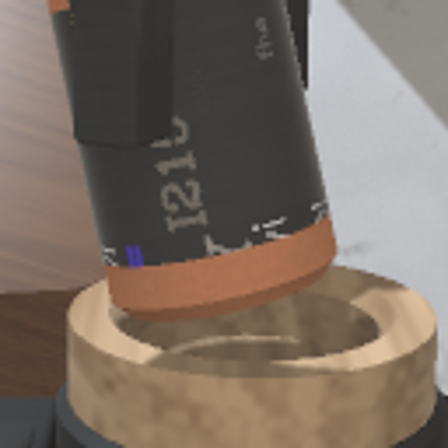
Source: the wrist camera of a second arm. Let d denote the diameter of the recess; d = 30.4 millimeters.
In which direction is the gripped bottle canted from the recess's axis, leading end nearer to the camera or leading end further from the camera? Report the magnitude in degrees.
5° nearer
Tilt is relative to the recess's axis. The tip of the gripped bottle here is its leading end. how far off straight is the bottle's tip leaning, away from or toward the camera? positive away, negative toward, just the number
-5°
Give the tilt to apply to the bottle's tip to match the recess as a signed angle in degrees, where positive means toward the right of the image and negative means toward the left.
-13°
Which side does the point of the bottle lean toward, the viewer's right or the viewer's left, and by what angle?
The viewer's right, 13°
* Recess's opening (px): [252, 308]
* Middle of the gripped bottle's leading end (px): [227, 289]
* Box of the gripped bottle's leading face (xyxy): [131, 261, 324, 321]
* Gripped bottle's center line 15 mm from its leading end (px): [201, 165]
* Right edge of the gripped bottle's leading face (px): [324, 269]
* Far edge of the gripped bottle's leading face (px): [230, 269]
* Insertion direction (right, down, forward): [-0.01, 1.00, 0.09]
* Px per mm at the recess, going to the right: 8.3
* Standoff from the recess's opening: 3 mm
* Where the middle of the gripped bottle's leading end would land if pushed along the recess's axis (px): [227, 313]
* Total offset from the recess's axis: 3 mm
